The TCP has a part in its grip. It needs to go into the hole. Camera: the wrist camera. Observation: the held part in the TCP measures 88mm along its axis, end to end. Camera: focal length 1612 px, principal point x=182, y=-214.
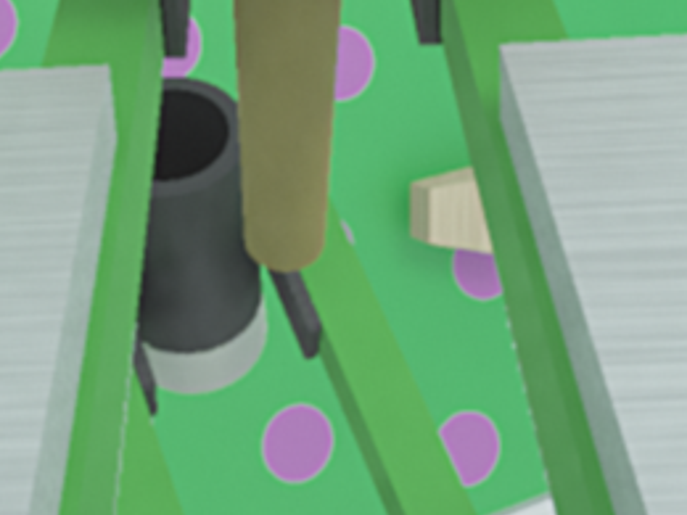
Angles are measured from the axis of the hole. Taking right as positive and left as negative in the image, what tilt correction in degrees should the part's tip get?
3°
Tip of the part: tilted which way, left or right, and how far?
3° to the left
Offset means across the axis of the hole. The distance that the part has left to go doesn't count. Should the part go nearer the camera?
No
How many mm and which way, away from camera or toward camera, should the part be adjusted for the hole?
21 mm away from the camera.
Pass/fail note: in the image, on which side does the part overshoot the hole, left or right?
Right
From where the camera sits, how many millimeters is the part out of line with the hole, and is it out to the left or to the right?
13 mm, to the right
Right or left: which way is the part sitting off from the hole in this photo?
right
